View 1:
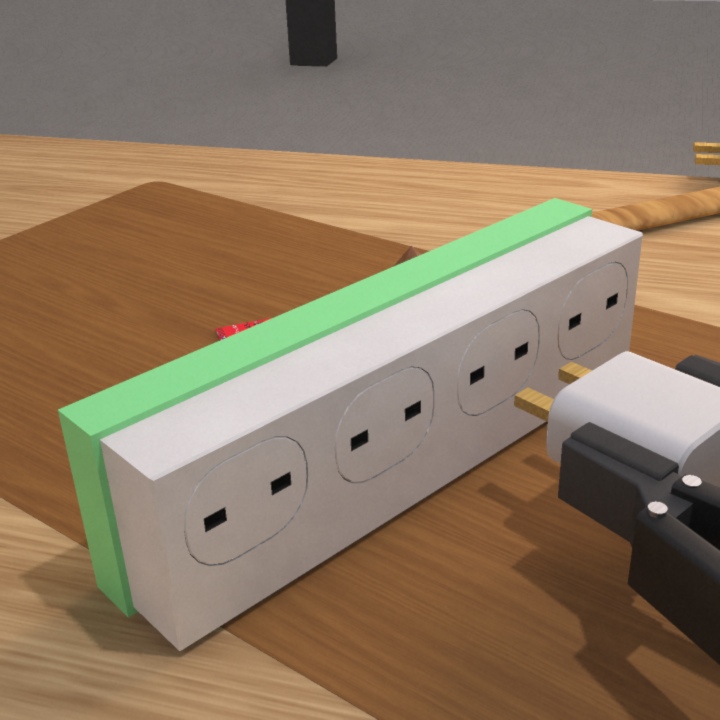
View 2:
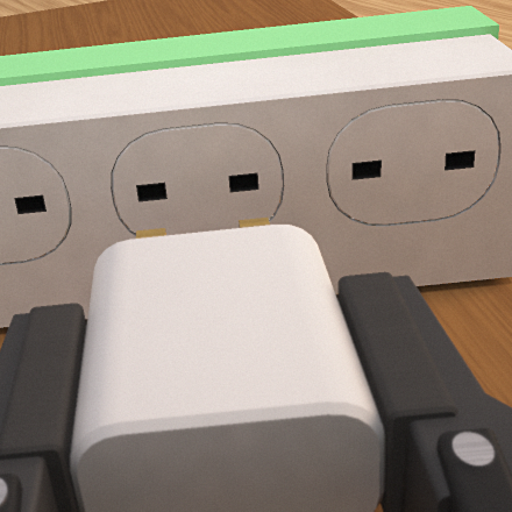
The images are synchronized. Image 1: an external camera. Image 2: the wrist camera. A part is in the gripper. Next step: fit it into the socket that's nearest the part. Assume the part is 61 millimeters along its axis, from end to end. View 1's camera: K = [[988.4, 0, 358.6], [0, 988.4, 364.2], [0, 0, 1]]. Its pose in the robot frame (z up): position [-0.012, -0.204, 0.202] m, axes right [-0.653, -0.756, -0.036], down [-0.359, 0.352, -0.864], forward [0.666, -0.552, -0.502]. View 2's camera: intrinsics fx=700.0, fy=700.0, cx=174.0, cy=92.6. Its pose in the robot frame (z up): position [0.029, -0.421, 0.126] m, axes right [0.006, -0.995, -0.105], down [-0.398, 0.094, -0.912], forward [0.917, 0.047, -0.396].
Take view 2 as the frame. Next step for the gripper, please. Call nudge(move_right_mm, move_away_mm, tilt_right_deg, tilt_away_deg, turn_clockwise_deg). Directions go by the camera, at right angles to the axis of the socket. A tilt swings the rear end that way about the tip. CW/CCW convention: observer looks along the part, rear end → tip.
nudge(-0.1, -0.3, 0, 0, 0)
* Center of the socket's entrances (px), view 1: (499, 363)
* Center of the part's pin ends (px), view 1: (542, 382)
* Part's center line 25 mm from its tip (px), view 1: (608, 412)
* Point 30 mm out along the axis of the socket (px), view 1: (574, 397)
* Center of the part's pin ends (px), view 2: (202, 230)
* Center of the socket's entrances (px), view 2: (197, 187)
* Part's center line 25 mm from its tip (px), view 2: (211, 309)
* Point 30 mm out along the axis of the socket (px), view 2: (205, 265)
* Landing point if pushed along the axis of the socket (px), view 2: (198, 188)
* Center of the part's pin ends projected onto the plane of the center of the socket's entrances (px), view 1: (499, 363)
